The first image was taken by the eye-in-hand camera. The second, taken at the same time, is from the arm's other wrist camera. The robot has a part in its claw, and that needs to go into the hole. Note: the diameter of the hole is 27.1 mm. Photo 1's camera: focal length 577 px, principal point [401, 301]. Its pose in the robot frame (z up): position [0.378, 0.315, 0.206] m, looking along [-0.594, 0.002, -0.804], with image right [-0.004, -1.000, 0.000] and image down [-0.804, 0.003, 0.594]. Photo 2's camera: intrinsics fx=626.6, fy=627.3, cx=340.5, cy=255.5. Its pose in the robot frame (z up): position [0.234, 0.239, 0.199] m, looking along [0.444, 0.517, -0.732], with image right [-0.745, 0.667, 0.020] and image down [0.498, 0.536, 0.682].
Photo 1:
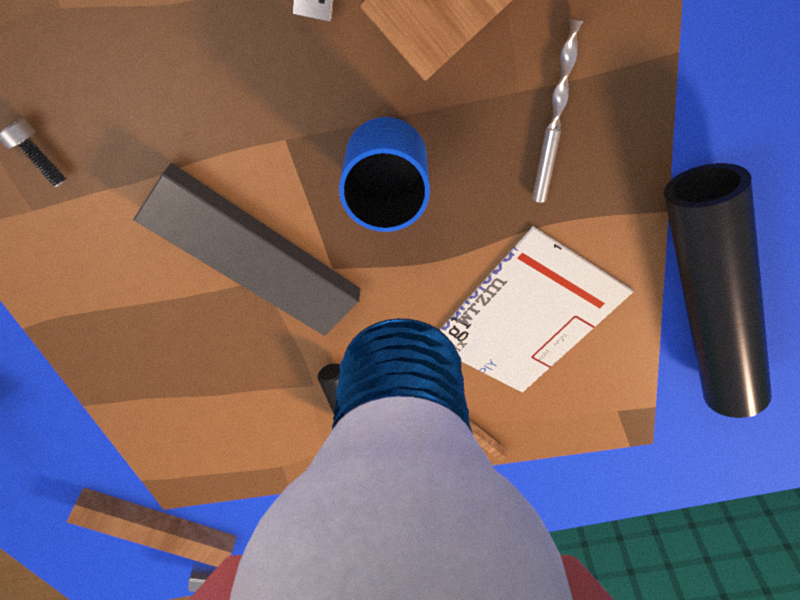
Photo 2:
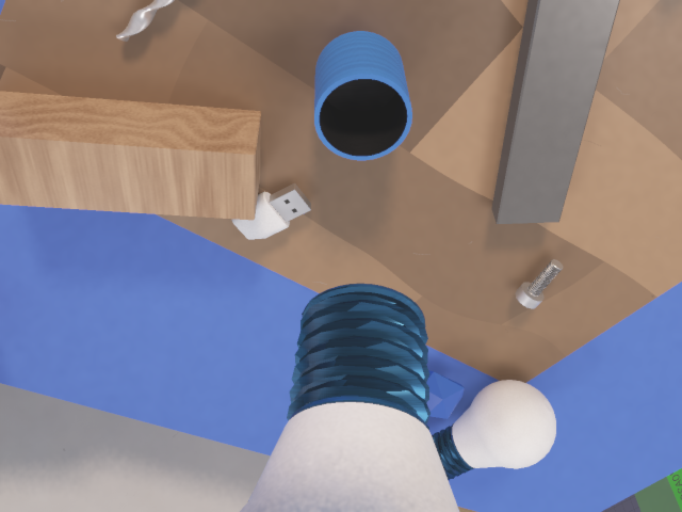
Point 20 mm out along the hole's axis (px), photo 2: [366, 156]
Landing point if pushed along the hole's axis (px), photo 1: [401, 191]
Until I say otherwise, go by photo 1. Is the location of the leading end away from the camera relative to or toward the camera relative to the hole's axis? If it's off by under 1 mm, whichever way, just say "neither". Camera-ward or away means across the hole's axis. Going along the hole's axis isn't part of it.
neither
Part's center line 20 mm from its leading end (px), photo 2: [359, 409]
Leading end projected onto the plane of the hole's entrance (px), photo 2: [350, 108]
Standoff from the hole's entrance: 84.9 mm
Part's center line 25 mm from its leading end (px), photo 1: [401, 450]
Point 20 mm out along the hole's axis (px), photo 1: [382, 221]
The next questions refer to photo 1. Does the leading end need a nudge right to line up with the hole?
No
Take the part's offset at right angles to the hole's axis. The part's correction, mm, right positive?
-5.5 mm
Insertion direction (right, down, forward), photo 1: [0.00, -0.59, 0.80]
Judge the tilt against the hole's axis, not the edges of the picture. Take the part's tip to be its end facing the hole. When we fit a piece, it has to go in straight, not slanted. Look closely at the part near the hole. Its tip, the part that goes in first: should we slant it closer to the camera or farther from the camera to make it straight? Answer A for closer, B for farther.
A
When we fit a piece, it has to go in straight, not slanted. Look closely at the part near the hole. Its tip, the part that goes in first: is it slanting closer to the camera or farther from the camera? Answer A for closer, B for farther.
B
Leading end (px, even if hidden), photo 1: [401, 366]
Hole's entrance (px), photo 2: [363, 119]
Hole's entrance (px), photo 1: [384, 192]
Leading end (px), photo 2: [363, 320]
